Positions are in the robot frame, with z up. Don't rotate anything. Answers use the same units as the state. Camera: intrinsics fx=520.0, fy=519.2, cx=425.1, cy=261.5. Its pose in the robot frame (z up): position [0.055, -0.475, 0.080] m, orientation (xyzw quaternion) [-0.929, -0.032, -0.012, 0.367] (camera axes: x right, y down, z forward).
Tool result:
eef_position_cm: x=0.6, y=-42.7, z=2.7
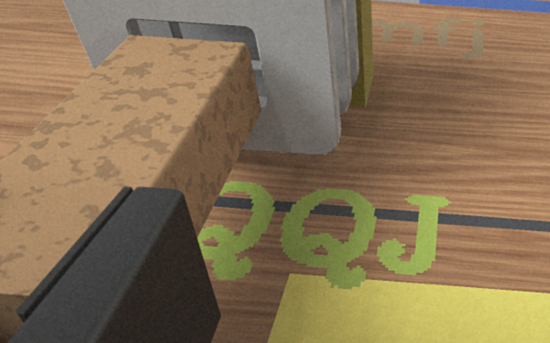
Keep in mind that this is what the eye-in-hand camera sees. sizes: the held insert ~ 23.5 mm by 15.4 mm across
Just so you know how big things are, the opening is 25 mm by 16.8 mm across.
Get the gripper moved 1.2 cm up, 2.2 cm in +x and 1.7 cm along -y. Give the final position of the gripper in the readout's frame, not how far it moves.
x=2.8, y=-44.4, z=3.9

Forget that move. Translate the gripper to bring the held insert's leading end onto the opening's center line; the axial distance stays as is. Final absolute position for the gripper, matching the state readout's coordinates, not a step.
x=0.6, y=-42.7, z=2.8
